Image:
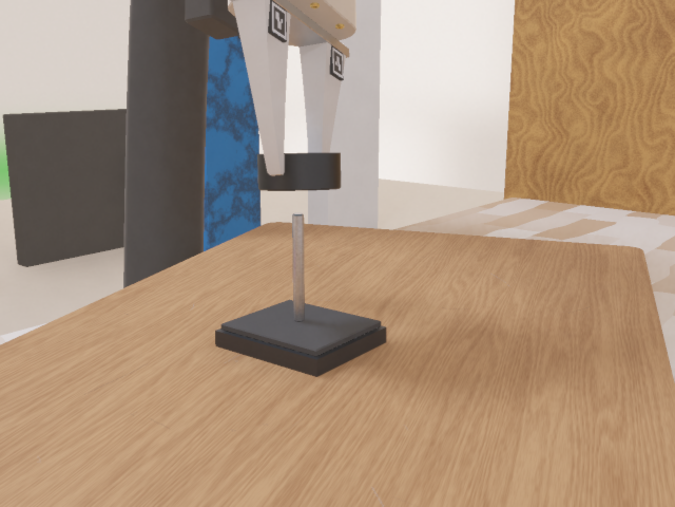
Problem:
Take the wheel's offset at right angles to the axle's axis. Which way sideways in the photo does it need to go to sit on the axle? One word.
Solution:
left

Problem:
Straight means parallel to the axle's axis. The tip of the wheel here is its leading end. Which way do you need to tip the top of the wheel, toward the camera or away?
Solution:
toward

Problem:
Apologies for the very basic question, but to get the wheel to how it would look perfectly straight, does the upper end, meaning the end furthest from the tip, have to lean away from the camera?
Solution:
No
